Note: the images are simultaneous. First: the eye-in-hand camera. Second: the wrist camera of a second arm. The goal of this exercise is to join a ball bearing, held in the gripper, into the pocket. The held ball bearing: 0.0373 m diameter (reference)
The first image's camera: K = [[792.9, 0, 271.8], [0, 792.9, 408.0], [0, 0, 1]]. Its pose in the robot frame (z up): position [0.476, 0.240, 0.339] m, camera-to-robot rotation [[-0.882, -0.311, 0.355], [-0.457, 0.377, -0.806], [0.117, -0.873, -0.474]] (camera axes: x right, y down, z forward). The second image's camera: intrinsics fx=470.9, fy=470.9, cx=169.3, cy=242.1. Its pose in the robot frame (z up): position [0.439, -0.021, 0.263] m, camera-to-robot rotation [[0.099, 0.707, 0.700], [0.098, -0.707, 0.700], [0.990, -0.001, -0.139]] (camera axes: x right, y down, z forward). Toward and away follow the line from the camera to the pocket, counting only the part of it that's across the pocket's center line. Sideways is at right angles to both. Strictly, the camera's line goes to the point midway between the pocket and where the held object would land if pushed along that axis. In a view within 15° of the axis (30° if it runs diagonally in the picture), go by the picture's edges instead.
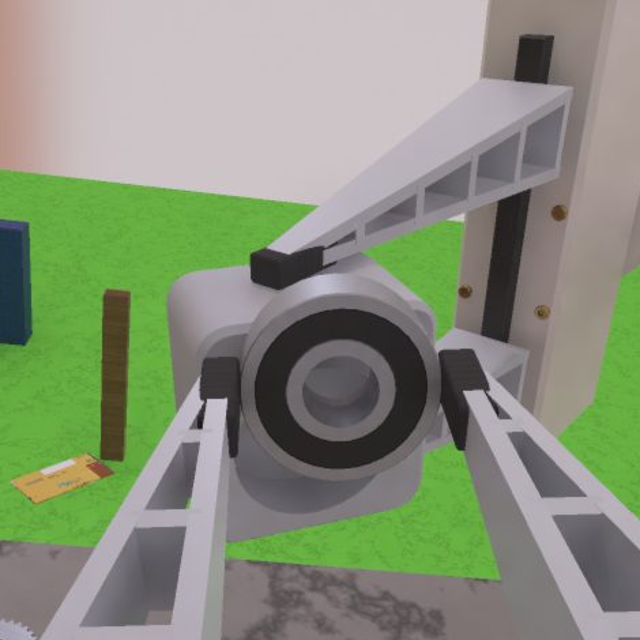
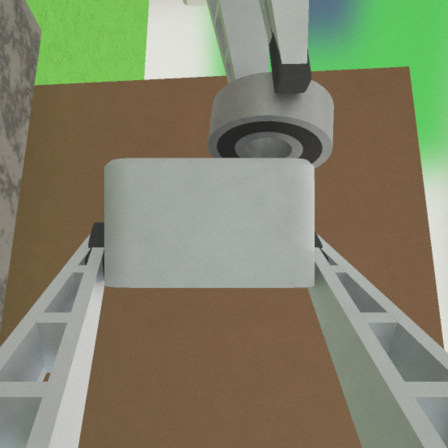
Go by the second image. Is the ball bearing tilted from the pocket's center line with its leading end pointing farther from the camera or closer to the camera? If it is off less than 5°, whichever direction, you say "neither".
closer
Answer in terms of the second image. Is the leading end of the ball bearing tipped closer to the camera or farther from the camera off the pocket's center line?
closer
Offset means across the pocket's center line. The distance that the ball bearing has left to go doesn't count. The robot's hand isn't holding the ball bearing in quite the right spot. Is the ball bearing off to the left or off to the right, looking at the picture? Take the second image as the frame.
It's off to the right.
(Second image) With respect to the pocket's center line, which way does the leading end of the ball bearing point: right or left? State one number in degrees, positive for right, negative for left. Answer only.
-5.3
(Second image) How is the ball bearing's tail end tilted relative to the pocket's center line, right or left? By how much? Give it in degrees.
5.3° right
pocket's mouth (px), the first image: [316, 444]
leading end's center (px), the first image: [335, 365]
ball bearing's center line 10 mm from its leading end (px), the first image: [339, 383]
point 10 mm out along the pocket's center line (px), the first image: [333, 469]
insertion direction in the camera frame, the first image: [-0.29, -0.49, 0.82]
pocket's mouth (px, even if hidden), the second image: [192, 174]
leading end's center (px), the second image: [268, 149]
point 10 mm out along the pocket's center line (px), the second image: [192, 141]
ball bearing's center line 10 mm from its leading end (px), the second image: [270, 121]
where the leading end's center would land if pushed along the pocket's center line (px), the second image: [268, 173]
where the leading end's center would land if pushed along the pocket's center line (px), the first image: [322, 349]
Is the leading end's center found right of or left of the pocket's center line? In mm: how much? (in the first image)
13 mm right
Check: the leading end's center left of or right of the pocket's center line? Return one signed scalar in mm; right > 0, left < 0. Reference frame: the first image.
13
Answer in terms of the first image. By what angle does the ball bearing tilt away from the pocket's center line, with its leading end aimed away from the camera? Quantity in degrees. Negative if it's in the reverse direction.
15.4
